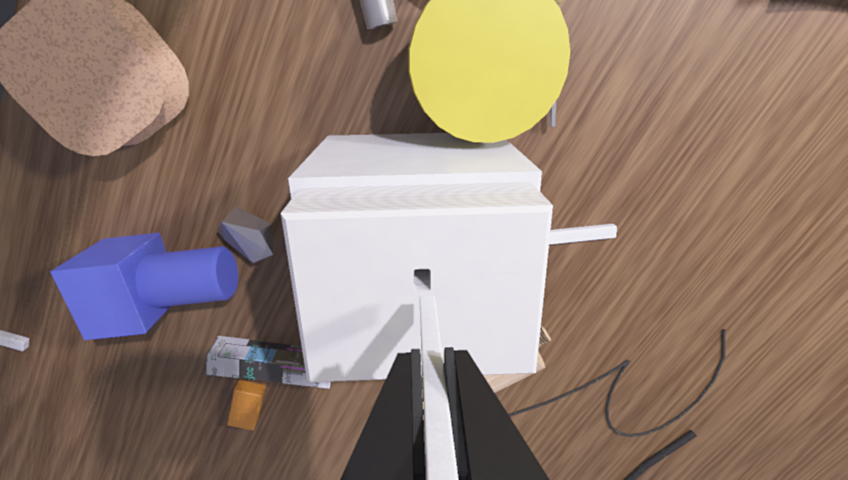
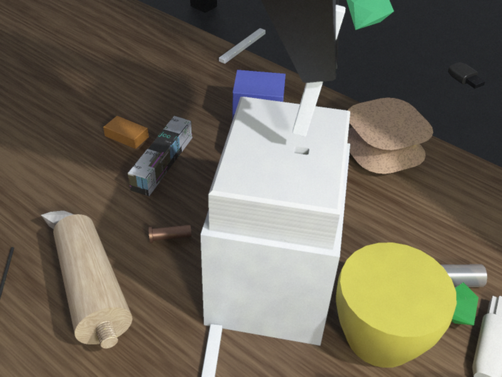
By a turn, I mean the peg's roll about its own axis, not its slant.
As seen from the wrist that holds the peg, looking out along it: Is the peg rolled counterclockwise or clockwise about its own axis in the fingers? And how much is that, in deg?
0°

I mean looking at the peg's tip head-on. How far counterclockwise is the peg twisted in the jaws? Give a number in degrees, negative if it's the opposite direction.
0

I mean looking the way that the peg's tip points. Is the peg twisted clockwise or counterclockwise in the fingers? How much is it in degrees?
0°
